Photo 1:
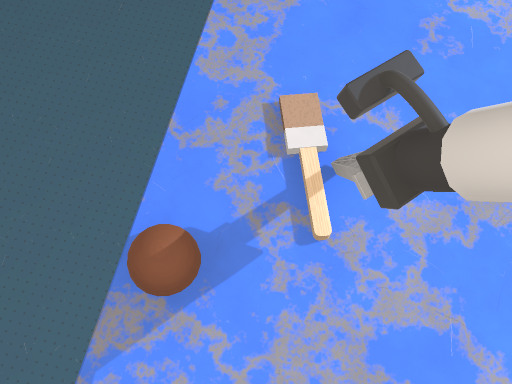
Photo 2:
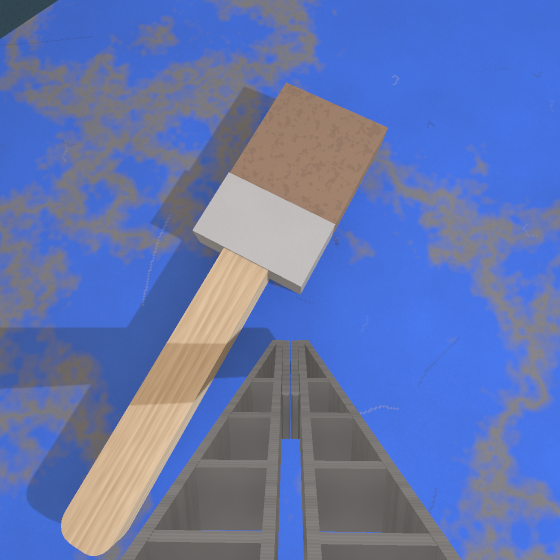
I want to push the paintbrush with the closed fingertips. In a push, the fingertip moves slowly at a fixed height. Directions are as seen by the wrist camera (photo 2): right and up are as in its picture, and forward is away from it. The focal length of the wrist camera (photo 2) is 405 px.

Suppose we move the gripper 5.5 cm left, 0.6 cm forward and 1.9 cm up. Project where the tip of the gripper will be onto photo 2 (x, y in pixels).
(137, 304)

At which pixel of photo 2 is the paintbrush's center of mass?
(248, 262)

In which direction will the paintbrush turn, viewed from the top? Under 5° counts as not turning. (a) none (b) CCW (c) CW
c

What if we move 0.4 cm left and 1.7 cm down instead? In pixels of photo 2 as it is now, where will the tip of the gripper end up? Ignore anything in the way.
(279, 406)
